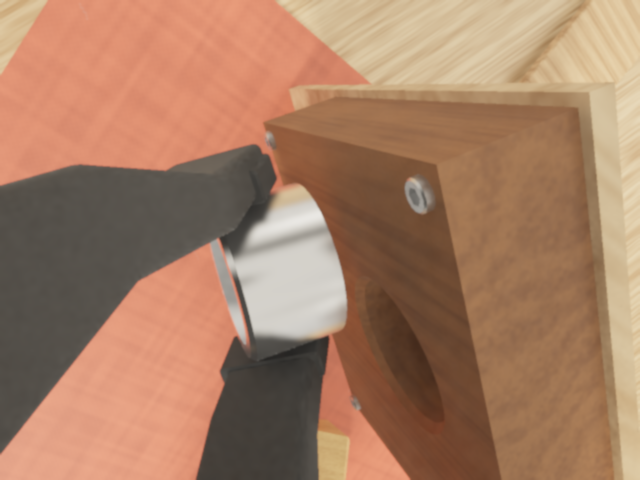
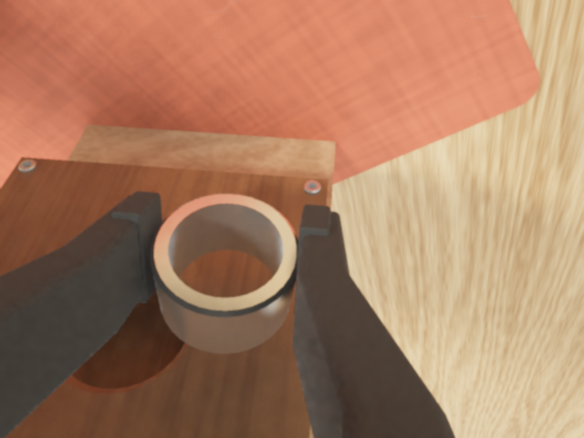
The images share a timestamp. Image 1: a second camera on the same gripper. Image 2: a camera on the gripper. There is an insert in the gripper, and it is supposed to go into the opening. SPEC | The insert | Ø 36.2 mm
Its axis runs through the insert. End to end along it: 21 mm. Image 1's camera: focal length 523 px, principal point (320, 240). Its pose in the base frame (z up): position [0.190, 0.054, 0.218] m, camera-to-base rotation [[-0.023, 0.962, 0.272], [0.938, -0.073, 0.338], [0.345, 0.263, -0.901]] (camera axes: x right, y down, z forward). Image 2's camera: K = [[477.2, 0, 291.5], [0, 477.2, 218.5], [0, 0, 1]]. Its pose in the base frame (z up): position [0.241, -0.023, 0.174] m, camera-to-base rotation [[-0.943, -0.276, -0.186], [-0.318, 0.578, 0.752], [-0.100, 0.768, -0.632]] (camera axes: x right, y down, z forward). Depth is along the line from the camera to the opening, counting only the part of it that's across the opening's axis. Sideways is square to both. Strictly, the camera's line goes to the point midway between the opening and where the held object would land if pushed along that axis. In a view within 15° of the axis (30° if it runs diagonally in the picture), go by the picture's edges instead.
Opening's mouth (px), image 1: (394, 353)
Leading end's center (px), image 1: (313, 257)
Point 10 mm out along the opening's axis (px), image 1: (359, 371)
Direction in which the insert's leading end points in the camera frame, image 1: [0.92, -0.28, 0.28]
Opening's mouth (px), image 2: (123, 320)
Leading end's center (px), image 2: (226, 291)
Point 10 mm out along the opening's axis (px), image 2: (114, 303)
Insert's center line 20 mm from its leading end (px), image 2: (226, 250)
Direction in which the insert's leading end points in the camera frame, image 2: [-0.11, 0.62, 0.78]
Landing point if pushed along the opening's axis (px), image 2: (230, 310)
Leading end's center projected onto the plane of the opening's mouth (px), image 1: (354, 240)

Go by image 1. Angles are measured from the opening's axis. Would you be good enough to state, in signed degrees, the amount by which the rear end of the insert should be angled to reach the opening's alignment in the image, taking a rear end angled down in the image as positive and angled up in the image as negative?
+5.0°

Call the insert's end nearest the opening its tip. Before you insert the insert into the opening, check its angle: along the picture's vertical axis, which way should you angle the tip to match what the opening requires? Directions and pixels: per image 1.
Up

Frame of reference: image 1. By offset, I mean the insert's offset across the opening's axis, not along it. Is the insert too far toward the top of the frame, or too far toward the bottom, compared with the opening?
Too far toward the top

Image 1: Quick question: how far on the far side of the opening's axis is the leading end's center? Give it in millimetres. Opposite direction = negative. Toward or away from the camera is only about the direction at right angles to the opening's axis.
-9.7

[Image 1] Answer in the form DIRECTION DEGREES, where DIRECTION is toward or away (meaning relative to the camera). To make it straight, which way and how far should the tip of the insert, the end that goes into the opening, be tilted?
toward 3.5

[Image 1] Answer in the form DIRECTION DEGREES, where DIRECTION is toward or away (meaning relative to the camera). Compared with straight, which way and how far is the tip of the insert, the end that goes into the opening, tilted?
away 3.5

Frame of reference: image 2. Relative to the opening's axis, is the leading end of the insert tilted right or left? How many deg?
Left, 4.9°

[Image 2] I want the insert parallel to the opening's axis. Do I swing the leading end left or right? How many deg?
Right, 4.9°
